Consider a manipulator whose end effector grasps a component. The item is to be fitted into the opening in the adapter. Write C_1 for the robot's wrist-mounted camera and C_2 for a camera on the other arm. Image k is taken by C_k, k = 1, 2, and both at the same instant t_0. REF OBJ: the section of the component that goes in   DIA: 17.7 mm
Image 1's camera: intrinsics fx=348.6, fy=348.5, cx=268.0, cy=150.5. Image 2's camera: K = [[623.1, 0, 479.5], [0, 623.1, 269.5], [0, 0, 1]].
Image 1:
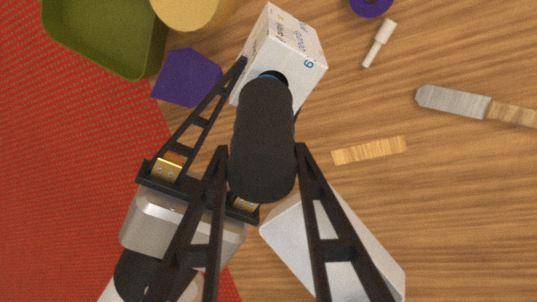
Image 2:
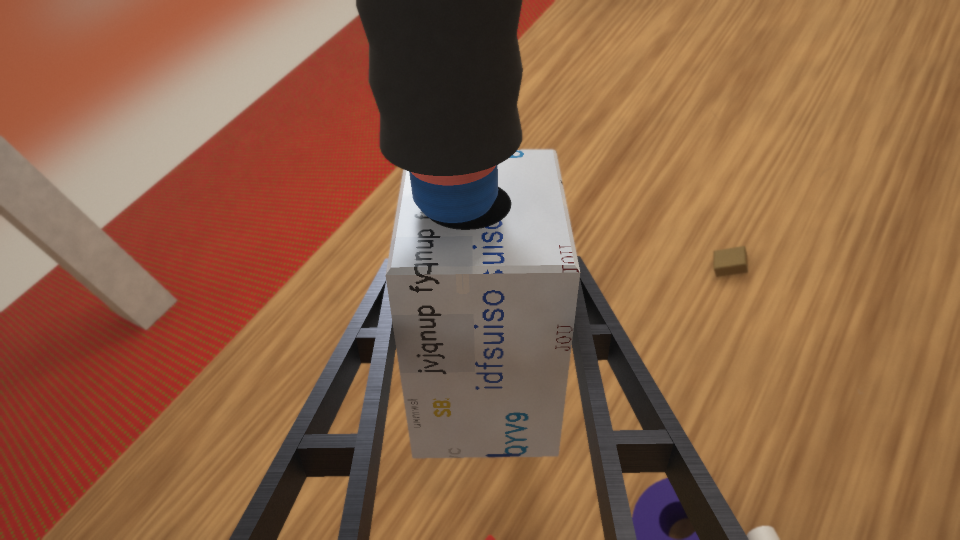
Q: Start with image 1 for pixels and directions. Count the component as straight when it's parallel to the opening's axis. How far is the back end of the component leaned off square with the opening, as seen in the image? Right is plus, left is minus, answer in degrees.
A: -2°

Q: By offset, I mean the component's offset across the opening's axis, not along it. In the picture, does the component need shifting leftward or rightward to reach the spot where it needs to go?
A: It needs shifting rightward.
